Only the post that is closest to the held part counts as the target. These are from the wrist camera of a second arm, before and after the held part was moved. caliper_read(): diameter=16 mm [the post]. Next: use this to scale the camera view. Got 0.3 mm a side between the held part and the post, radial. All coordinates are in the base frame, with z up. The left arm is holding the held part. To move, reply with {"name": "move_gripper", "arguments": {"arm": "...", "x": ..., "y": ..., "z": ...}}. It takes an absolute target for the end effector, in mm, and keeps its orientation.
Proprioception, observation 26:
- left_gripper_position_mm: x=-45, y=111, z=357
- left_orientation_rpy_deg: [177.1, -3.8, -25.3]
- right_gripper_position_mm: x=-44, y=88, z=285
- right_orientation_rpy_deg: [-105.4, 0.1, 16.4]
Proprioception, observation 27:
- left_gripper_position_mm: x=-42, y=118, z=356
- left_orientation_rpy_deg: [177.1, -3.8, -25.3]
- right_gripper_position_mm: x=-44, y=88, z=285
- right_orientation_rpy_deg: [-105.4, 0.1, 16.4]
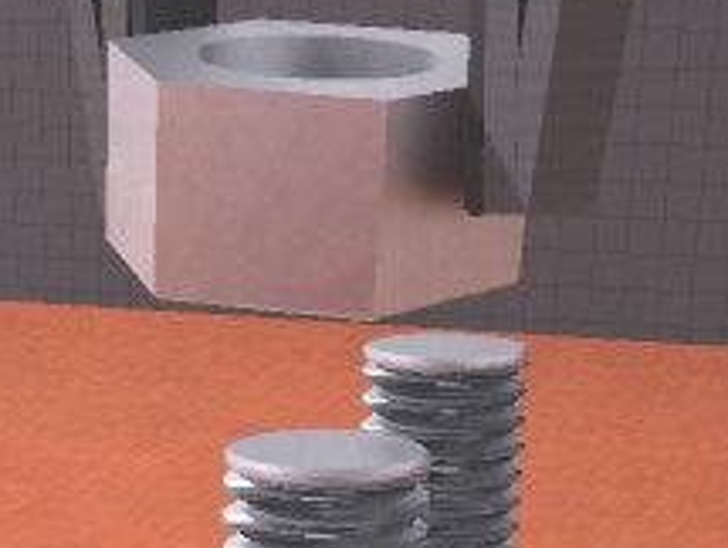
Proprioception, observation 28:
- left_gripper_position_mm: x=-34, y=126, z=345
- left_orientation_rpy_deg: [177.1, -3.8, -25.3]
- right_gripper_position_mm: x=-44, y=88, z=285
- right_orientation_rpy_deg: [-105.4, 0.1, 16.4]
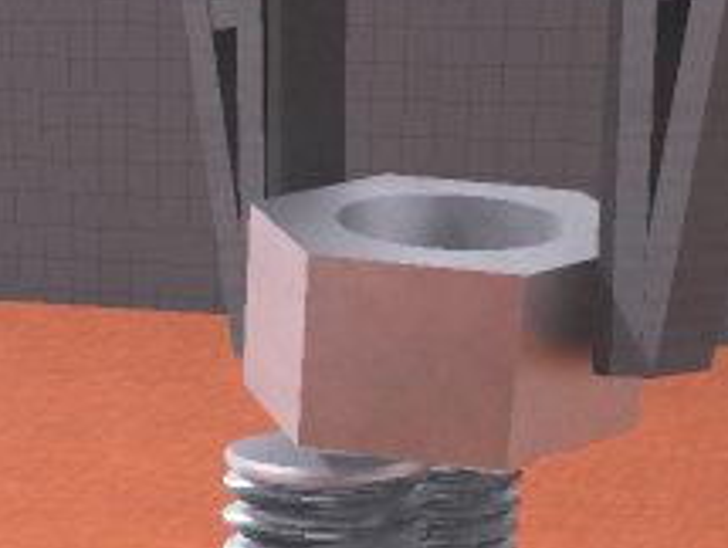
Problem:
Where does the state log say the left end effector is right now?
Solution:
x=-34, y=126, z=345

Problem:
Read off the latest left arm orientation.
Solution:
[177.1, -3.8, -25.3]
